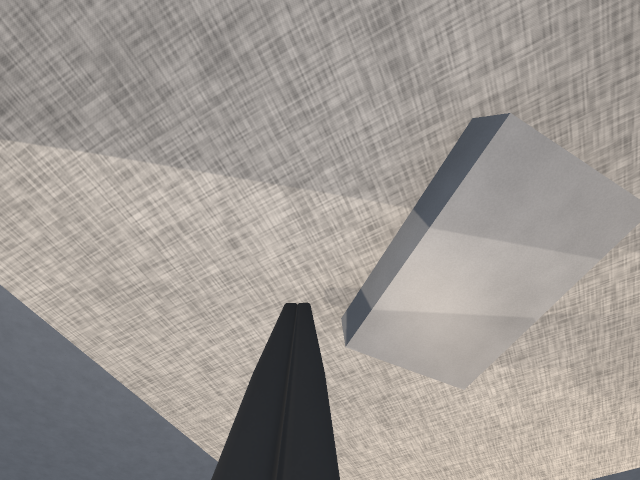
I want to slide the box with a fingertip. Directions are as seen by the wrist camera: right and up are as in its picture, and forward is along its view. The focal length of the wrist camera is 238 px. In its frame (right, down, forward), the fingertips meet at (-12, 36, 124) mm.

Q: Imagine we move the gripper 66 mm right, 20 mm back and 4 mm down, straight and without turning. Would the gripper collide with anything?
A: No
